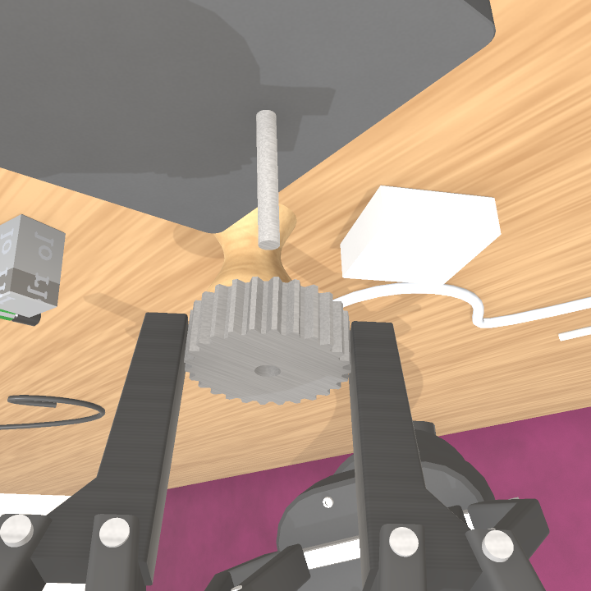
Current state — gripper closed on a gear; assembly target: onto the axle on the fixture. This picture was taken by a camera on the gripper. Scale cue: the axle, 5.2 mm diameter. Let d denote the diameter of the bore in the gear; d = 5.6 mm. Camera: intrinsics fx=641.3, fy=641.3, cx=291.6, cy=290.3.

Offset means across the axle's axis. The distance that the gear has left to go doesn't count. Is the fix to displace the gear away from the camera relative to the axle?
Yes

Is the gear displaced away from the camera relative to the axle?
No

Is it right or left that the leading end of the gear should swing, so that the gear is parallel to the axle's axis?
Left

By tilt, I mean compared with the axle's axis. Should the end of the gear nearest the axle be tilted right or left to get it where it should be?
left

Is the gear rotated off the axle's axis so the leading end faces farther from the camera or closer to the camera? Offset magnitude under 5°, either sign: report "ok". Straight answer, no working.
Farther

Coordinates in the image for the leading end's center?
[269, 321]

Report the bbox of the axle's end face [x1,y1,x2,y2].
[258, 240, 280, 250]

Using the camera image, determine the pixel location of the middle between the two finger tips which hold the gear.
[269, 333]

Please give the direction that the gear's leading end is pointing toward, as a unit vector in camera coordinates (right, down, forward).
[0.02, -0.83, 0.55]

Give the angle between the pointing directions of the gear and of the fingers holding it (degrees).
11

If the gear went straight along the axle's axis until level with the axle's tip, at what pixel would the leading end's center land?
[267, 237]

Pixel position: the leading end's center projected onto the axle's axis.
[271, 327]

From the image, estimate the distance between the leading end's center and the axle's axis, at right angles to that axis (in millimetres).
4.1
